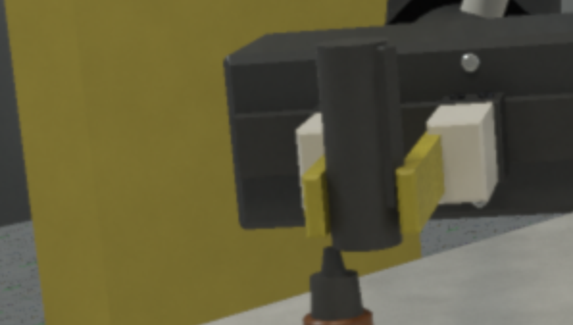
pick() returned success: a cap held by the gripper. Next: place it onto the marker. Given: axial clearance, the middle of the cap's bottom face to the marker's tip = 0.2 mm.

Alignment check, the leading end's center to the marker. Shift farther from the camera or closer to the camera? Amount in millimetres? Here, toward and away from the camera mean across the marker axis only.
Hard to tell from this view: somewhere between 2 mm closer and 8 mm farther. I'd look again from closer, or from another side.

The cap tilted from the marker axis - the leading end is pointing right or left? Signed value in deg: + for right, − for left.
0

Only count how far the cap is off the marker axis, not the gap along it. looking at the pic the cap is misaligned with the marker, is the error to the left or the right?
to the right

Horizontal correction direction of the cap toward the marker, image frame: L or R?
L

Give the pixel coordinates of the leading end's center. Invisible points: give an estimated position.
(367, 244)

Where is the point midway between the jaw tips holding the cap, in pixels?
(360, 205)

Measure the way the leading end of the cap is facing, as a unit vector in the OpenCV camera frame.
[0.08, 0.96, 0.26]

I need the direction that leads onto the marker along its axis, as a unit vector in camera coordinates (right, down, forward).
[0.08, 0.96, 0.26]

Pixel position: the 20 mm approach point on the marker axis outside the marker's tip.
(324, 166)

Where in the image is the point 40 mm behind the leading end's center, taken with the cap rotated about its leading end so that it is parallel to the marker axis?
(354, 81)

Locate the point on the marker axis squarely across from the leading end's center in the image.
(331, 246)

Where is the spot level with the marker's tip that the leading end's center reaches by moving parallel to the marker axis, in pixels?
(367, 245)
